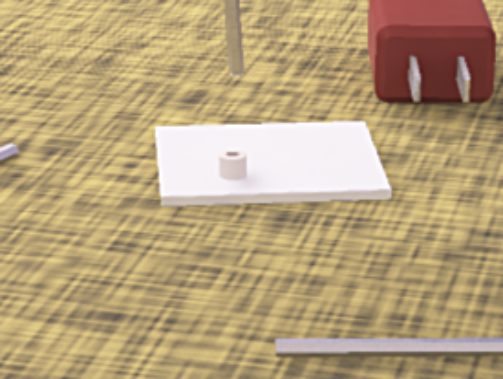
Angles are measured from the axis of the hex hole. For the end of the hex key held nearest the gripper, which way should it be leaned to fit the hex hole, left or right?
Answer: right
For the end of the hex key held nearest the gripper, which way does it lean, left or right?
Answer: left
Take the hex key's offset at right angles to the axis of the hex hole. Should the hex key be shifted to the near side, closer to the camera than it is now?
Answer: No
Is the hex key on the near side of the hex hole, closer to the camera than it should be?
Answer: Yes
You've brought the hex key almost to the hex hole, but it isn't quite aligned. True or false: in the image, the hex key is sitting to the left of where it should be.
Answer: False
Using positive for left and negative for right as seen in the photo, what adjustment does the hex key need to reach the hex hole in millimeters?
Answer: +1 mm
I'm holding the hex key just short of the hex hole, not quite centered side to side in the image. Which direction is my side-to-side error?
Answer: Rightward.
